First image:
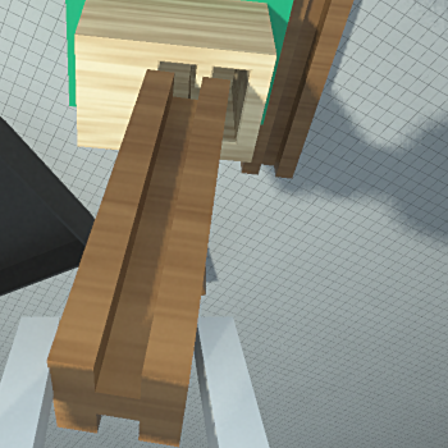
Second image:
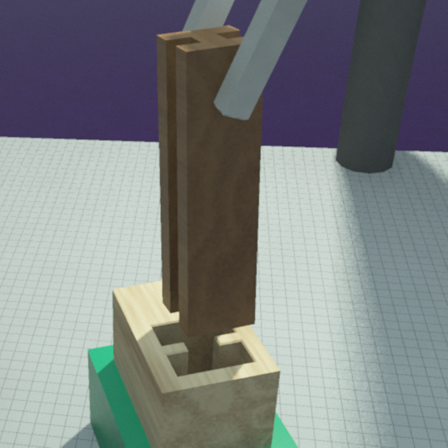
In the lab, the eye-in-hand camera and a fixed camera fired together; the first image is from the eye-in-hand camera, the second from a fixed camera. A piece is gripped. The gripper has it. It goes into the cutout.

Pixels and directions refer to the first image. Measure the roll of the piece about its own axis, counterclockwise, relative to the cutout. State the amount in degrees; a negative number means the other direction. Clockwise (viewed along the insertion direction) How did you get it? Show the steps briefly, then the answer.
Across its tip, its midline runs from (145, 104) to (225, 115)
Matched to the cutout, that would run from (145, 103) to (225, 116)
So it's rolled about 2° counterclockwise
=> 2

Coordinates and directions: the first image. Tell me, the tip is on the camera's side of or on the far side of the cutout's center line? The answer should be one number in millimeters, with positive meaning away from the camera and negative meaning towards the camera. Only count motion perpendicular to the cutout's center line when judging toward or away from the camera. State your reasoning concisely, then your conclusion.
The first image: tip at (185, 109), cutout at (199, 105)
The second image: tip at (207, 313), cutout at (201, 342)
Let g be the gap along the axis, d the offset away from the first image's camera, and s the offset to the right in the first image
s ≈ -6.1 mm
In the first image it looks 1.9 mm out along the axis: 0.56 g + 0.83 d + 0.02 s = 1.9
In the second image it looks 14.4 mm out along the axis: 0.77 g - 0.31 d - 0.56 s = 14.4
Solving: g = 12.0 mm, d = -5.7 mm
=> -5.7

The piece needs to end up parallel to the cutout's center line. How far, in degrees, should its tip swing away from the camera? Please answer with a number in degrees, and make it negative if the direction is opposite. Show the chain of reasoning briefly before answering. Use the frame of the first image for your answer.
Tip at (185, 109)
50 mm back along its center line: (167, 188)
If it were straight, that would be at (183, 190)
The difference has a component of 1.2 px towards the camera
At about 2.09 px/mm, that's 1.2 / 2.09 = 0.6 mm
Its rear end leans asin(0.6 / 50) = 1° that way, so its tip points away from the camera
=> -1

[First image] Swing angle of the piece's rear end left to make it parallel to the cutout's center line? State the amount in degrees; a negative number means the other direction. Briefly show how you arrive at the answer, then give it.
Tip at (185, 109)
50 mm back along its center line: (167, 188)
If it were straight, that would be at (183, 190)
The difference has a component of 15.5 px left
At about 2.82 px/mm, that's 15.5 / 2.82 = 5.5 mm
Its rear end leans asin(5.5 / 50) = 6° that way, so its tip points right
=> -6
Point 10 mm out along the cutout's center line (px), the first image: (199, 118)
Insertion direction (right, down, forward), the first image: [0.03, -0.69, 0.72]
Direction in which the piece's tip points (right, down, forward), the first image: [0.13, -0.68, 0.73]
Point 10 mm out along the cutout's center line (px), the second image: (202, 326)
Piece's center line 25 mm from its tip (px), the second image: (207, 267)
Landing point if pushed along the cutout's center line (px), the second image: (206, 332)
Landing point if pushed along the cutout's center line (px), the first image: (185, 93)
